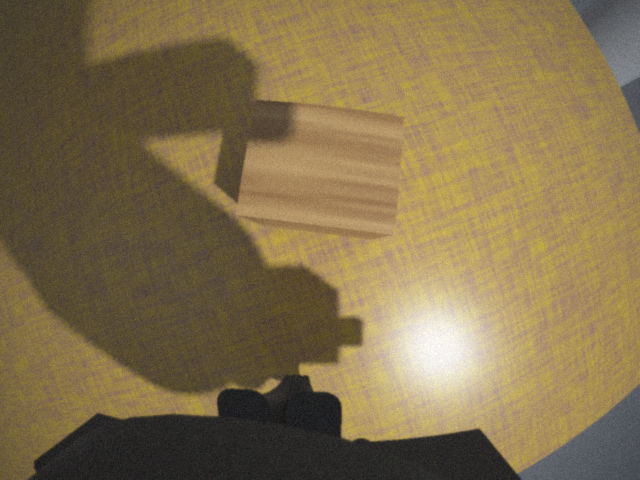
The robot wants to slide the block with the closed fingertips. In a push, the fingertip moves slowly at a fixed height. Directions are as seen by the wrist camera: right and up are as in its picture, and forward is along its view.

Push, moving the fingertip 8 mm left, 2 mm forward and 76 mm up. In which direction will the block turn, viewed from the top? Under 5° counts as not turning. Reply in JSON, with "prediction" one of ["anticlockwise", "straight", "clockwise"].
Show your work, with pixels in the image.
The push goes from (297, 385) to (272, 169).
In the image, it goes mostly up.
The center of mass is at (322, 178). Projected to the push's height, it's at (322, 184).
The push's line passes left of the center of mass.
Pushing up, left of the center of mass, turns it clockwise.
Answer: {"prediction": "clockwise"}

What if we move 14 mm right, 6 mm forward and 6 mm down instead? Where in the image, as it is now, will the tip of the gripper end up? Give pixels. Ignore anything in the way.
(336, 393)

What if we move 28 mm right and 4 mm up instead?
(377, 373)

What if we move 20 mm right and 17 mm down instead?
(351, 425)
